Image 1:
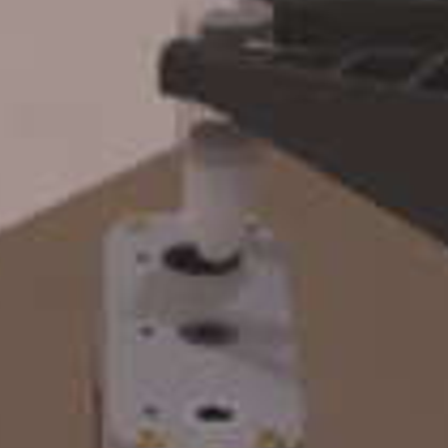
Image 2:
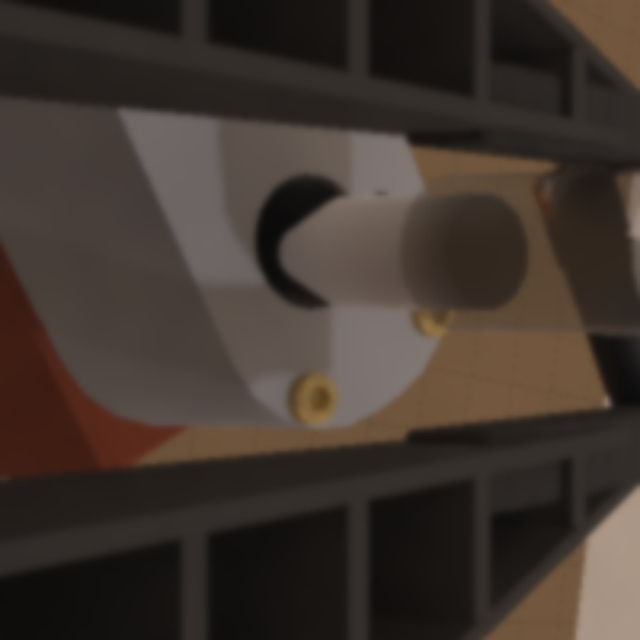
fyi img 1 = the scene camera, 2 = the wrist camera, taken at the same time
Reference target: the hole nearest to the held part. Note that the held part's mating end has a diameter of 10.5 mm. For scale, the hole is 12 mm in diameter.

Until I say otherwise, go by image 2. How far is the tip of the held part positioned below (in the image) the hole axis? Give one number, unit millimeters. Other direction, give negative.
1.1

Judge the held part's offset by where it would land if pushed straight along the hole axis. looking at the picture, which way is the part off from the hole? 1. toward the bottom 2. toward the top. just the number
1

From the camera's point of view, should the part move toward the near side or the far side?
Toward the far side.
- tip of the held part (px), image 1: (216, 255)
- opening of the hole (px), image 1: (201, 259)
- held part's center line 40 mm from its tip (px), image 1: (226, 13)
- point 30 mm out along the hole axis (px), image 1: (208, 79)
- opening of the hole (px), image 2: (312, 241)
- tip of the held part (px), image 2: (300, 253)
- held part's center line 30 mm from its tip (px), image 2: (579, 251)
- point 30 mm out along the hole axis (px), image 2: (586, 239)
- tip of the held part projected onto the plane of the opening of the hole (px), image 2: (294, 253)
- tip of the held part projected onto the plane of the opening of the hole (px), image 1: (216, 259)
